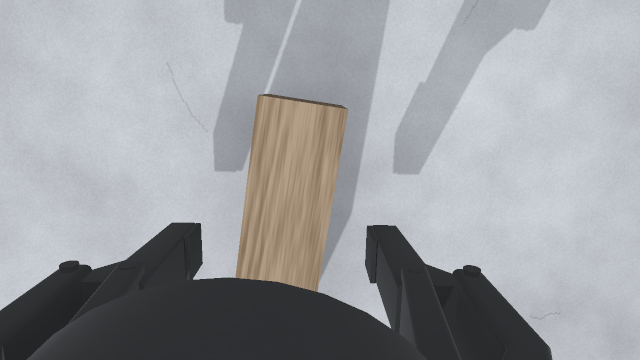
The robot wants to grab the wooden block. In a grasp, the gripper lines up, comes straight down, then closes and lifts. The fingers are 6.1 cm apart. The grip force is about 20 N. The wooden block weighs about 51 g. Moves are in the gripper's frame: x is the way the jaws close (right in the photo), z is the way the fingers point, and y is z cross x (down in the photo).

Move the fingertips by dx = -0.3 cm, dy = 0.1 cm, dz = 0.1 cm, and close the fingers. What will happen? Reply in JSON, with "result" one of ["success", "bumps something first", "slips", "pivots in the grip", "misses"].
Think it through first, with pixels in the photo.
Open fingertips: [196, 246] and [358, 248]
Their height above the table: 2.2 cm
Way in: clear.
The fingers overlap it by 1.0 cm from their tips.
Width at the pads: 3.1 cm
Once gripped, the pads press on it about 5° from head-on.
Weight: about 51 g
Center of mass: [287, 217], 1.0 cm horizontally from the middle of where it's gripped
The pads can hold that.
Answer: {"result": "success"}

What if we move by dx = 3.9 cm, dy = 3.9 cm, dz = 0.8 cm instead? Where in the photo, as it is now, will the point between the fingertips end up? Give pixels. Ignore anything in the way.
[380, 326]
